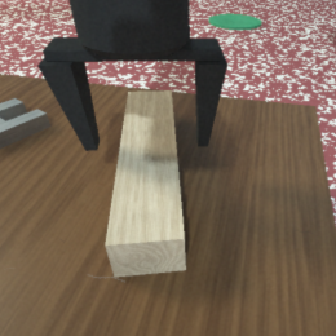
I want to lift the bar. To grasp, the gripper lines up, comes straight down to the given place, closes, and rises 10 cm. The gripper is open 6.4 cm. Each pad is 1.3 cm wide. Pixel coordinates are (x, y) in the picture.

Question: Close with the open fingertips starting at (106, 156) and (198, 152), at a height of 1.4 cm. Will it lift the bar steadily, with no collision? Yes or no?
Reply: Yes
